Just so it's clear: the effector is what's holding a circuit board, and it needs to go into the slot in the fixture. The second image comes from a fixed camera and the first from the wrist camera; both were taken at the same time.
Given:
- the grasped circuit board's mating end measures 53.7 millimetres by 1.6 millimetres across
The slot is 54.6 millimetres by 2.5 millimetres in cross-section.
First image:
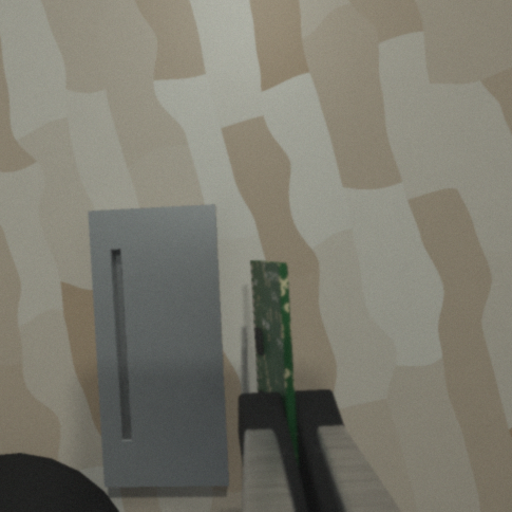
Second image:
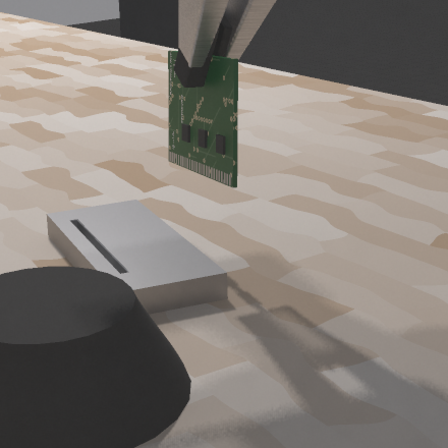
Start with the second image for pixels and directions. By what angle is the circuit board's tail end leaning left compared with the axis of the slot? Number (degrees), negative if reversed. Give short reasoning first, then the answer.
Leading end at [200, 173]
20 mm back along its center line: [200, 115]
If it were straight, that would be at [198, 116]
The difference has a component of 2.5 px right
At about 2.98 px/mm, that's 2.5 / 2.98 = 0.8 mm
Its tail end leans asin(0.8 / 20) = 2° that way, so its leading end points left
=> -2

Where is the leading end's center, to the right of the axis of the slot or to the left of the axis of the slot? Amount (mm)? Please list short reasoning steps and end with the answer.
Leading end at [200, 173], slot at [97, 244]
Gap along the axis ≈ 19.9 mm
Pushed straight in, it lands at [202, 228]
Its miss has a component of 105.7 px right
Scale that way ≈ 2.92 px/mm
Offset = 105.7 / 2.92 = 36.2 mm
=> 36.2 mm right

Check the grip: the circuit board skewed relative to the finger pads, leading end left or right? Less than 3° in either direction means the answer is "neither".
neither

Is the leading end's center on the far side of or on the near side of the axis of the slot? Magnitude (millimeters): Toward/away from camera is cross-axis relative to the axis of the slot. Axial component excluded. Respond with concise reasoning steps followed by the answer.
The second image: leading end at [200, 173], slot at [97, 244]
The first image: leading end at [259, 370], slot at [121, 345]
Let g be the gap along the axis, d the offset away from the second image's camera, and s the offset to the right in the second image
s ≈ 36.1 mm
In the second image it looks 21.8 mm out along the axis: 0.93 g + 0.36 d - 0.02 s = 21.8
In the first image it looks -14.5 mm out along the axis: 0.31 g - 0.9 d - 0.3 s = -14.5
Solving: g = 20.0 mm, d = 11.0 mm
=> 11.0 mm to the far side

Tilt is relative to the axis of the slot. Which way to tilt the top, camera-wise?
Toward the camera.
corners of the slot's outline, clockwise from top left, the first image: [111, 250], [119, 249], [130, 439], [122, 440]
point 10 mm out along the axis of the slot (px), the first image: [114, 355]
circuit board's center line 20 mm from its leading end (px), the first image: [272, 391]
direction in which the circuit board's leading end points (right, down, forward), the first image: [0.01, 0.05, 1.00]
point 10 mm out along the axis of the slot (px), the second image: [95, 216]
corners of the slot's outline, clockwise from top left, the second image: [70, 220], [77, 219], [128, 271], [120, 273]
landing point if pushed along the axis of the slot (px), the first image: [254, 349]

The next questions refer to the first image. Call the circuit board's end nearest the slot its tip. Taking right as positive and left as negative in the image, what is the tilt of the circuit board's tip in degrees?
-3°
